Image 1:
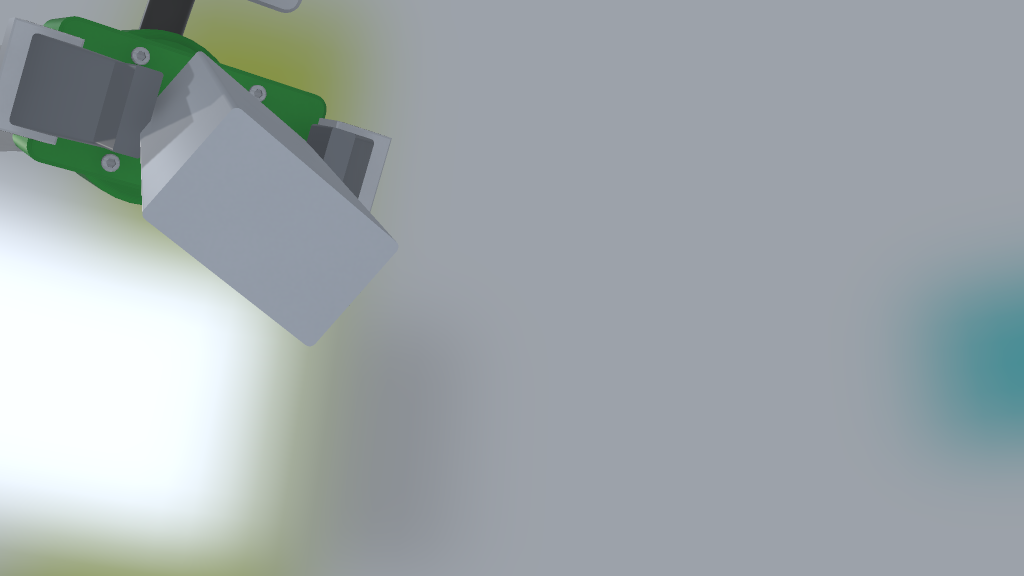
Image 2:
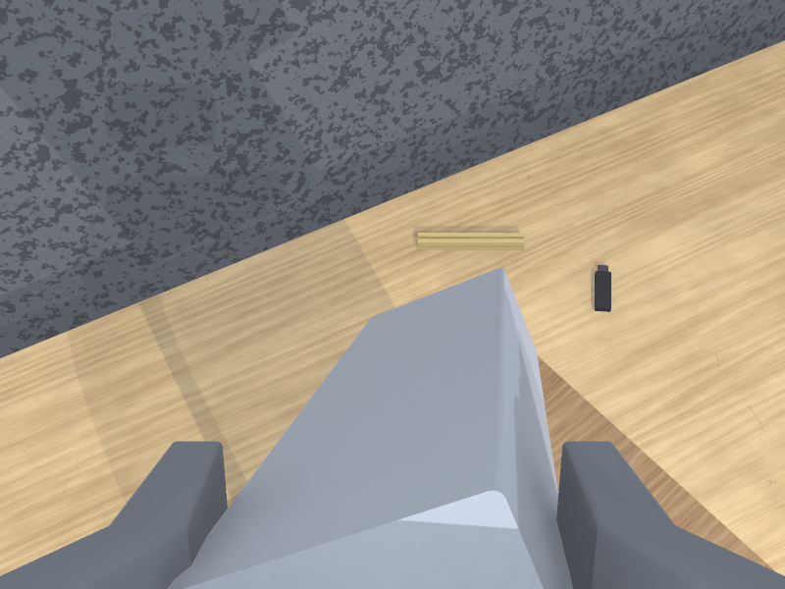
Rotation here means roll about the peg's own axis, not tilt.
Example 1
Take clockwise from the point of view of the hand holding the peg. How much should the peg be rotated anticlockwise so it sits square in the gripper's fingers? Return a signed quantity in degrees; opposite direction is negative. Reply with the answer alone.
-23
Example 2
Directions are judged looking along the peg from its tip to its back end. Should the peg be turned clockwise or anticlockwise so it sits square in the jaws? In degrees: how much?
23° anticlockwise
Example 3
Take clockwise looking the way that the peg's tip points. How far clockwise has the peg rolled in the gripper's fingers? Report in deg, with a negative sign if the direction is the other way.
-23
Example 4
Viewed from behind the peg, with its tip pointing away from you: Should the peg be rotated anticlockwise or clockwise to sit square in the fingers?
Clockwise
